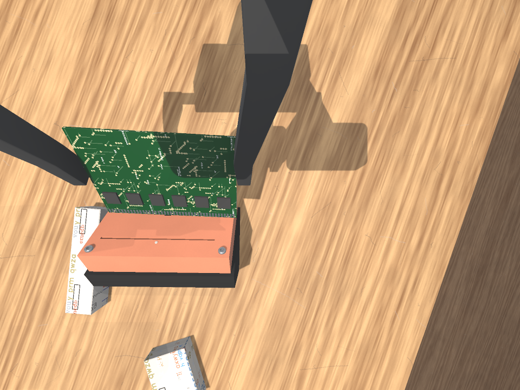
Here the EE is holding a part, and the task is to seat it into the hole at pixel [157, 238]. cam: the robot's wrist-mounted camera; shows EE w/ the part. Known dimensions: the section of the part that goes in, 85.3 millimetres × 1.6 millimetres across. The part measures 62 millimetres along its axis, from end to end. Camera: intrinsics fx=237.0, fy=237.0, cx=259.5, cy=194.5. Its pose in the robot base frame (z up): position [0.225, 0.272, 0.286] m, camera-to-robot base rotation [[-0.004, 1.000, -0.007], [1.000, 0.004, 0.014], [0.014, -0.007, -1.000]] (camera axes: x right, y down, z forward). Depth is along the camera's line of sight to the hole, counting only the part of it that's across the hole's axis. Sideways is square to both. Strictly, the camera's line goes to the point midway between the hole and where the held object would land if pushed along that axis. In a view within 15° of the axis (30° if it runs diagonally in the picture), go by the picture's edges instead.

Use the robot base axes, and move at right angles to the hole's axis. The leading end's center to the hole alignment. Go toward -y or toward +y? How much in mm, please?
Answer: 17.9 mm -y
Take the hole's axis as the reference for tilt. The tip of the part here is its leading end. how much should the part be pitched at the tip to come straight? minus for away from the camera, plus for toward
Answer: +4°
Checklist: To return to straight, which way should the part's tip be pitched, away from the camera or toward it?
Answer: The tip should be pitched 4° toward the camera.
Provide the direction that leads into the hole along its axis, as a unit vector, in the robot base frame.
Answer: [0.76, -0.01, -0.65]
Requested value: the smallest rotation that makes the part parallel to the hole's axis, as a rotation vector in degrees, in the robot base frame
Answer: [1, -4, 2]
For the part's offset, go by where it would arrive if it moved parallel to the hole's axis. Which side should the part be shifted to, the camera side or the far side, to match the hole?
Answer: The far side, 9.7 mm.
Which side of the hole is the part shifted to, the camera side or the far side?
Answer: The camera side, 9.7 mm.
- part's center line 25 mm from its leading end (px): (166, 187)
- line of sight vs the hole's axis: 44°
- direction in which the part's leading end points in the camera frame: [-0.06, 0.72, 0.69]
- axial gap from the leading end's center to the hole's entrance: 27.0 mm
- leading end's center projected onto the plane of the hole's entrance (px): (181, 239)
